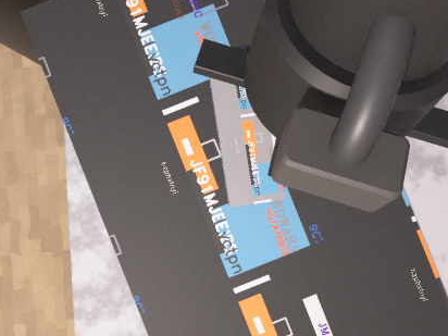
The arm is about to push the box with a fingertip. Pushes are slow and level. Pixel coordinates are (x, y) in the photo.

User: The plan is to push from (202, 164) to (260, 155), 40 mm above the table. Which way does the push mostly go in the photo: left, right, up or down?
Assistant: right

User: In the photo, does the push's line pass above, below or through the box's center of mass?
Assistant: Below it

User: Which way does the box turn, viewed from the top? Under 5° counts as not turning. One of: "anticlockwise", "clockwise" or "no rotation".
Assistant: anticlockwise
